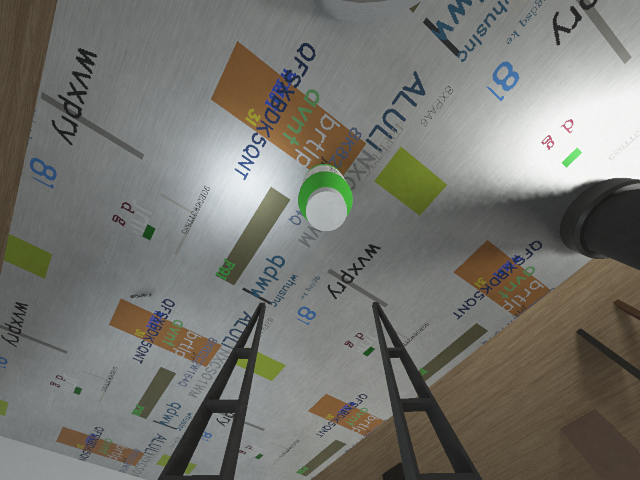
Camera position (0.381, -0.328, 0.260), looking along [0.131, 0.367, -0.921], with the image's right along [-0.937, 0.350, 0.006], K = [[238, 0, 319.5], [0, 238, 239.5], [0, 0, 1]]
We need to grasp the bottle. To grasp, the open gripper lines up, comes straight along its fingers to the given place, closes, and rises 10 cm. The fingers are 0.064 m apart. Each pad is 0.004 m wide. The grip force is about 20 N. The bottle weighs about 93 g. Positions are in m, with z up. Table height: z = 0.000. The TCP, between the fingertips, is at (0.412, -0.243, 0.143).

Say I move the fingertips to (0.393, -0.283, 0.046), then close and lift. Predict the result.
It's held firmly, and lifts cleanly.
